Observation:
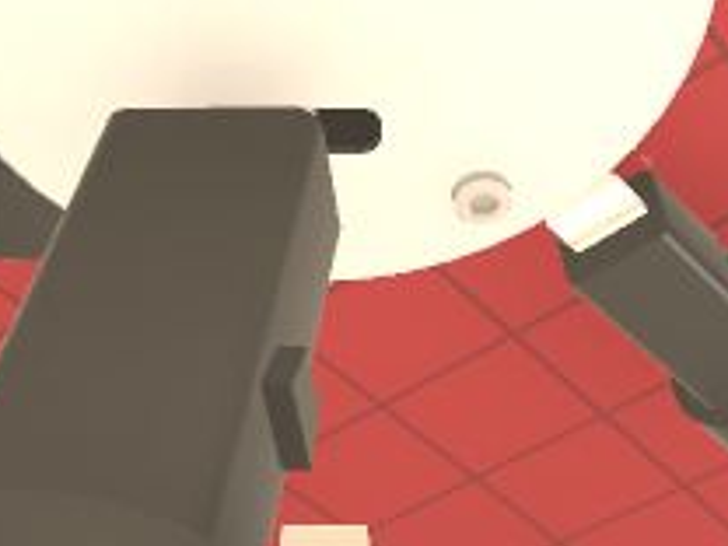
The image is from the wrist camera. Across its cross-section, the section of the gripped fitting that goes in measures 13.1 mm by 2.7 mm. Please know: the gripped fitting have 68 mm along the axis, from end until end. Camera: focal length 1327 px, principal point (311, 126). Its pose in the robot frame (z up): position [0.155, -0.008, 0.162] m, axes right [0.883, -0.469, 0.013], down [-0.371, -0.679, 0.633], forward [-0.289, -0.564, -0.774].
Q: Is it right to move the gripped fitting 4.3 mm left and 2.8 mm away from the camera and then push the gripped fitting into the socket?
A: Not yet. That move goes the wrong way. Tilt the gripped fitting's tail end 11° right, pivoting on its tip. Turn it 7° clockwise, as seen from its tail end. Move the gripped fitting 4.3 mm right and 2.8 mm away from the camera. Then guide it straight in.
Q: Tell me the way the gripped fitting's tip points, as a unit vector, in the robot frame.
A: [0.16, -0.09, -0.98]
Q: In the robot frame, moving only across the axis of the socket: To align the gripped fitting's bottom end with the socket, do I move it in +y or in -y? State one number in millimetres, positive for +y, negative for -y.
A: -4.6
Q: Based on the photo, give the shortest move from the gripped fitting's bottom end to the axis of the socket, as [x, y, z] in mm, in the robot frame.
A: [2.4, -4.6, 0.0]
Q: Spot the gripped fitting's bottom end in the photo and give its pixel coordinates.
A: (246, 116)
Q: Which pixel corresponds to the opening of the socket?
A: (294, 132)
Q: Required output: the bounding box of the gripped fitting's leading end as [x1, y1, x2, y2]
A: [176, 104, 316, 128]
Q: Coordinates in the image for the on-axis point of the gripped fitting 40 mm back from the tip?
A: (118, 492)
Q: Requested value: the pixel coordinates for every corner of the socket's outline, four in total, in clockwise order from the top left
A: (210, 114), (376, 111), (376, 149), (213, 153)
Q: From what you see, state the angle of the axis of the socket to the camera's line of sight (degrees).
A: 40°
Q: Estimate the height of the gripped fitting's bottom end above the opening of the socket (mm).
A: 1.3 mm
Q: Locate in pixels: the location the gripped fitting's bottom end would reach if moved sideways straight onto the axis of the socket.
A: (294, 141)
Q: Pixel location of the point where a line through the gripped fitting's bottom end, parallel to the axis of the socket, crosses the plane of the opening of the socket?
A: (246, 107)
